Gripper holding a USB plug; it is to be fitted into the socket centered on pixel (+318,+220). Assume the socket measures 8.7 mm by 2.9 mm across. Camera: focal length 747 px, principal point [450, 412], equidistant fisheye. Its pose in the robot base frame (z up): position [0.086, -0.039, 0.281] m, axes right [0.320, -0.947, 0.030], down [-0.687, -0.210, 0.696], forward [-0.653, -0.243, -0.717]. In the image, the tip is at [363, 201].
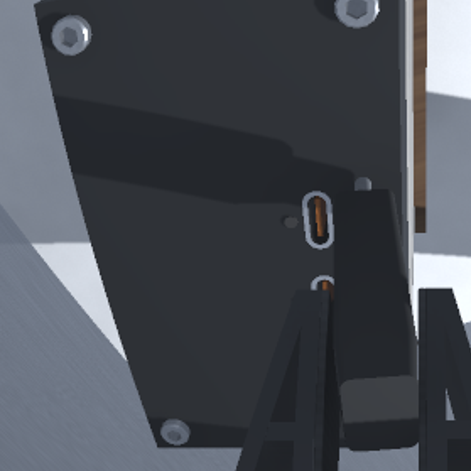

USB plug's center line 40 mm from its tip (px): [376, 364]
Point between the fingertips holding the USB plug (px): [377, 316]
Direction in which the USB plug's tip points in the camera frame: [-0.13, -0.66, 0.74]
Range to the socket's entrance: 11.7 cm
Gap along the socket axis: 1.5 mm
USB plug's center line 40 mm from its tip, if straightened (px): [340, 378]
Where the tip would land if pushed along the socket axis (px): [364, 197]
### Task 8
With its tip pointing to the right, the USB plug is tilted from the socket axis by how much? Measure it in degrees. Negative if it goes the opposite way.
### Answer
-4.9
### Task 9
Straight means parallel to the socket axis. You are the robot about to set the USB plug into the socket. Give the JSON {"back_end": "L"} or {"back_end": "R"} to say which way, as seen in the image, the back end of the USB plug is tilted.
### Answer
{"back_end": "R"}
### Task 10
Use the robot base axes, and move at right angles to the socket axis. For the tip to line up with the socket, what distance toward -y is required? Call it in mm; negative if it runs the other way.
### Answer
-5.8
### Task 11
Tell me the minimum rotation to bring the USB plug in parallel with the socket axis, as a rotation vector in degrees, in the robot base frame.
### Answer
[-5, -4, 0]
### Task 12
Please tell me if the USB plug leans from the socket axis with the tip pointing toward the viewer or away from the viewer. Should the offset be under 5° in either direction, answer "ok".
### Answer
ok
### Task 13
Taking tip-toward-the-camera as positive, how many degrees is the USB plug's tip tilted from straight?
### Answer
-3.7 degrees
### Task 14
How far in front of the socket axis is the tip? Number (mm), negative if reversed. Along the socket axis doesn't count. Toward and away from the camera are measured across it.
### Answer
+5.5
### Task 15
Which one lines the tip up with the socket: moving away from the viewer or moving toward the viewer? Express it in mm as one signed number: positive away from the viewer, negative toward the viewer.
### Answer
+5.5
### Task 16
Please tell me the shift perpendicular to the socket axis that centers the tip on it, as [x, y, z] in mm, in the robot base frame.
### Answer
[-6.0, 5.8, 0.0]
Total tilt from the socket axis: 6.1°
